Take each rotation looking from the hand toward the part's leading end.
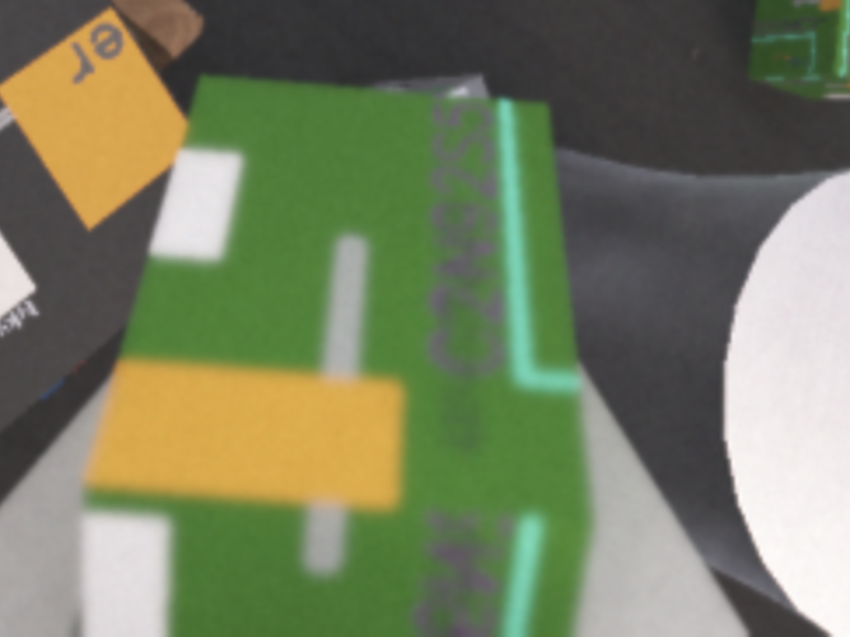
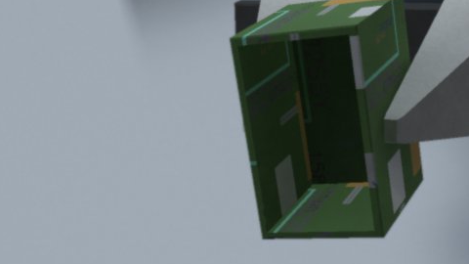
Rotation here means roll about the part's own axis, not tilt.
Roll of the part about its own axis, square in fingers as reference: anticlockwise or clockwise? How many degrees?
Clockwise, 7.7 deg
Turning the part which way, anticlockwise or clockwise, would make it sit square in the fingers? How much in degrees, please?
Anticlockwise, 7.7 deg
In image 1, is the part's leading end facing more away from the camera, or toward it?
Away
